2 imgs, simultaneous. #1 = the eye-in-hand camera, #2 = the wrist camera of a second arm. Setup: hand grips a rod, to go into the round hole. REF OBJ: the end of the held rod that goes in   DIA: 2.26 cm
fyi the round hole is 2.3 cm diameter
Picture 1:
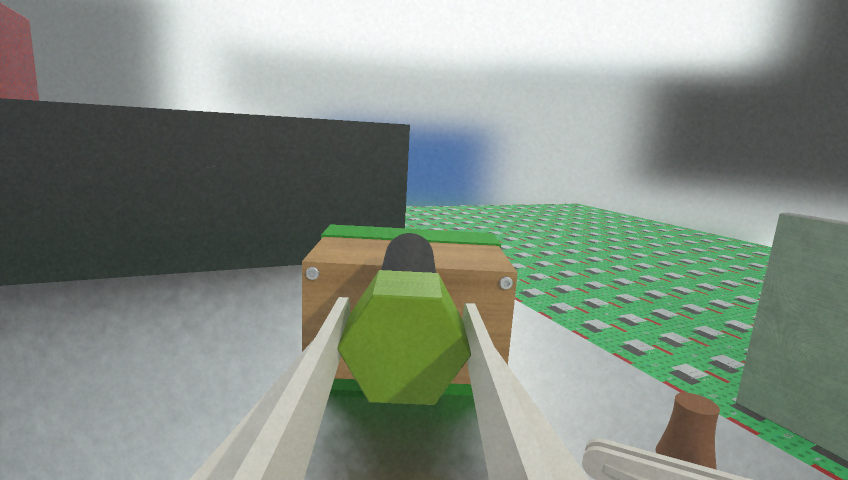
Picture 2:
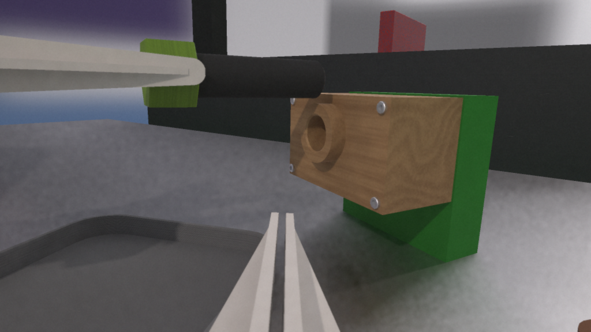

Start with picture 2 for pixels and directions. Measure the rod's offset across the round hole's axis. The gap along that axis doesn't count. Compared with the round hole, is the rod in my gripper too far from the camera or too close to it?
It's too close to the camera.
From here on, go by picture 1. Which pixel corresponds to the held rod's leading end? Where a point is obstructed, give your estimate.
x=409, y=255
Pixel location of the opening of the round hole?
x=404, y=321
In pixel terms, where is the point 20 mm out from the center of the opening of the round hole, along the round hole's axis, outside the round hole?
x=403, y=338
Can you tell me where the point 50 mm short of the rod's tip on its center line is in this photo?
x=407, y=290
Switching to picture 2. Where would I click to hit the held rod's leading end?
x=317, y=79
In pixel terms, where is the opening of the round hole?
x=315, y=133
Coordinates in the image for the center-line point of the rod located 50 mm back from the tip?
x=240, y=77
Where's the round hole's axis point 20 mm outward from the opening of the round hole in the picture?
x=287, y=134
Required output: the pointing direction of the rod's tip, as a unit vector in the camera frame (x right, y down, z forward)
[0.88, -0.08, 0.48]
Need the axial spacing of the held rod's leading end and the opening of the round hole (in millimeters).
0.1 mm
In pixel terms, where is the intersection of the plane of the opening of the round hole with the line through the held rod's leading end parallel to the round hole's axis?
x=317, y=79
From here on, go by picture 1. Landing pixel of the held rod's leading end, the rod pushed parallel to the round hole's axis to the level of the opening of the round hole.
x=409, y=255
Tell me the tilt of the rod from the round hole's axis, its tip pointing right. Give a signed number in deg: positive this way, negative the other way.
0
